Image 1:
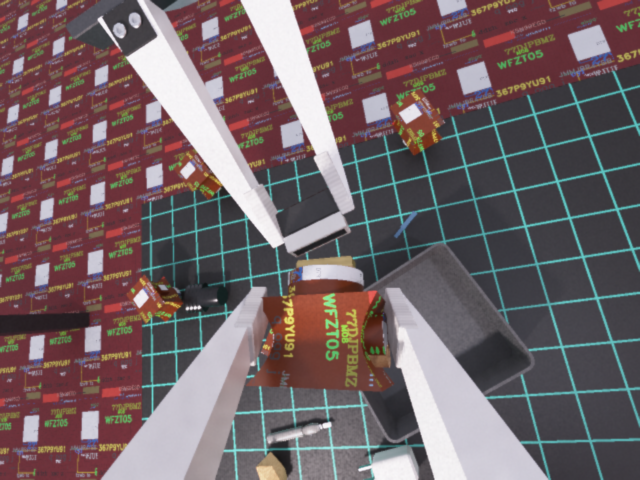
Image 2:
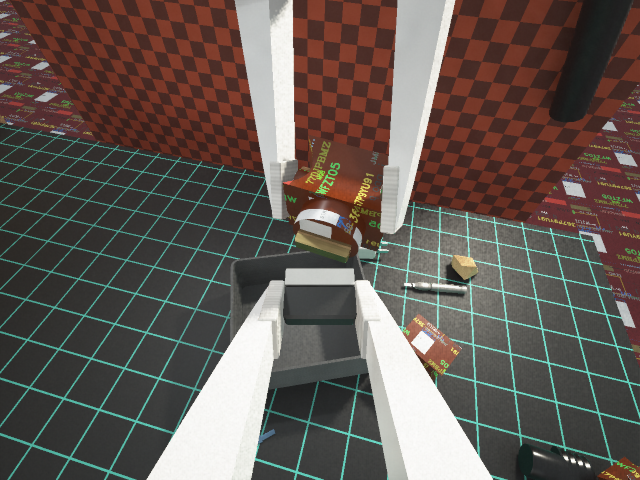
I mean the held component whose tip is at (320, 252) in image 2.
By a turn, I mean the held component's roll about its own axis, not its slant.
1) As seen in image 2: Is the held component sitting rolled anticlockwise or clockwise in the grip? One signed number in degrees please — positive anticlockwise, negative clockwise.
-18
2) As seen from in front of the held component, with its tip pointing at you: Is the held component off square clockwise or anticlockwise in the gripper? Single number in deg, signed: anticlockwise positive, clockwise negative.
-18
